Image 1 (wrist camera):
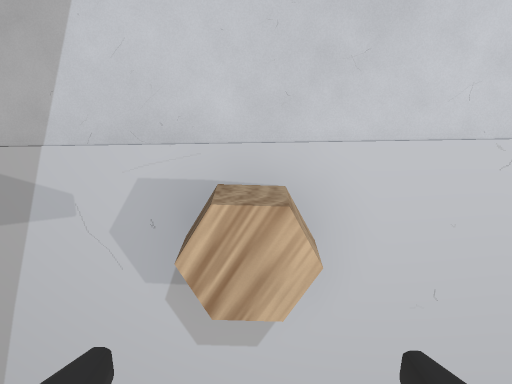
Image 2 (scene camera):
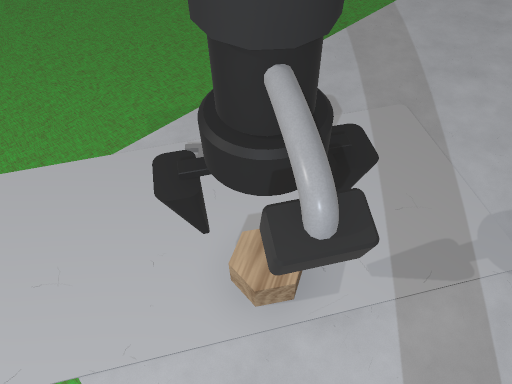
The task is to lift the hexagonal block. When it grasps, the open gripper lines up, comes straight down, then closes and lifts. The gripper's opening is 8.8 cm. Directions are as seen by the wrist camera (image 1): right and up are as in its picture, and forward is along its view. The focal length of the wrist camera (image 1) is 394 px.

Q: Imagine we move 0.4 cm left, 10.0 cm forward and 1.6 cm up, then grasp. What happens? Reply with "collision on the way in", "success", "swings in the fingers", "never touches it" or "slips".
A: success

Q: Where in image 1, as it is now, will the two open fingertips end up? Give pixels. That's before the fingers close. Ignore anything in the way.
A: [170, 255] and [327, 257]

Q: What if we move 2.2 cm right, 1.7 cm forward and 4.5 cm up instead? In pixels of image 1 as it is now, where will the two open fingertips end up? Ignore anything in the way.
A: [193, 213] and [445, 215]

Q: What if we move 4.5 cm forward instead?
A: [151, 315] and [361, 318]

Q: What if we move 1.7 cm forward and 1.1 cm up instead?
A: [130, 309] and [383, 312]

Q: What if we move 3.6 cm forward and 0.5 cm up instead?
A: [146, 311] and [367, 313]

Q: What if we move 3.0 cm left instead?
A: [16, 362] and [303, 365]
